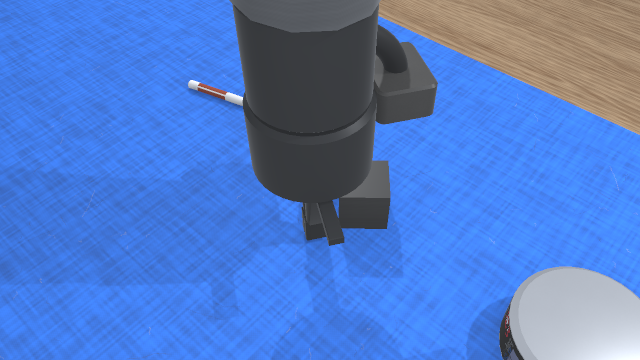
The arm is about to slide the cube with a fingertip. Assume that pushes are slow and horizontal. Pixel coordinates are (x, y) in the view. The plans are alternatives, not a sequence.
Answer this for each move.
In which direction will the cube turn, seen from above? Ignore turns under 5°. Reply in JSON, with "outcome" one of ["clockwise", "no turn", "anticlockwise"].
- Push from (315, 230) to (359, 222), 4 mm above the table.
{"outcome": "anticlockwise"}
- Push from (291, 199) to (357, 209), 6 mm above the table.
{"outcome": "anticlockwise"}
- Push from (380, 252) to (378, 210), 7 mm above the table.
{"outcome": "anticlockwise"}
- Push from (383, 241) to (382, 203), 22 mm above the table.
{"outcome": "anticlockwise"}
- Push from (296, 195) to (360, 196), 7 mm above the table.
{"outcome": "clockwise"}
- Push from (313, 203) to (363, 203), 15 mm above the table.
{"outcome": "anticlockwise"}
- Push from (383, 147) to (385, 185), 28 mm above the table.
{"outcome": "clockwise"}
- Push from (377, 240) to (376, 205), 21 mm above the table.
{"outcome": "anticlockwise"}
